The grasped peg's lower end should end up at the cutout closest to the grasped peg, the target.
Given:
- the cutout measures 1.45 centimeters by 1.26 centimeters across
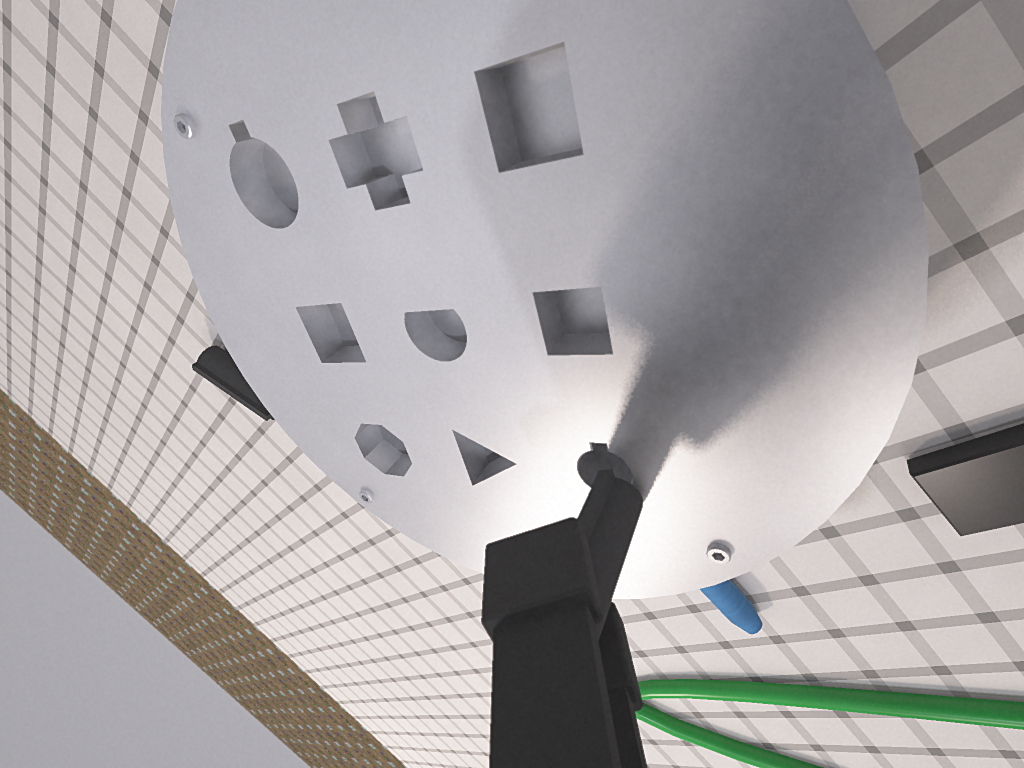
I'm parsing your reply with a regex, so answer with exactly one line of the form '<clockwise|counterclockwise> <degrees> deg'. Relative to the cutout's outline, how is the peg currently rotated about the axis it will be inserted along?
counterclockwise 8.9 deg
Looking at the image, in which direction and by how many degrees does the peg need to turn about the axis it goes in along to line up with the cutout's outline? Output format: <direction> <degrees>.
clockwise 8.9
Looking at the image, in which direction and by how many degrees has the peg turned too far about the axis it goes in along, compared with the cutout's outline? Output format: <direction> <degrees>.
counterclockwise 8.9
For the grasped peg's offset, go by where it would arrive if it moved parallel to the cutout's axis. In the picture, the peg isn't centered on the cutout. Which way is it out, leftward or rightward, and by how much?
Rightward, 4.7 mm
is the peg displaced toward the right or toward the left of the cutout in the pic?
toward the right
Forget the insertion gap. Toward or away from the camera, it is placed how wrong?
Too far away from the camera
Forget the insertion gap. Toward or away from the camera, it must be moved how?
Toward the camera
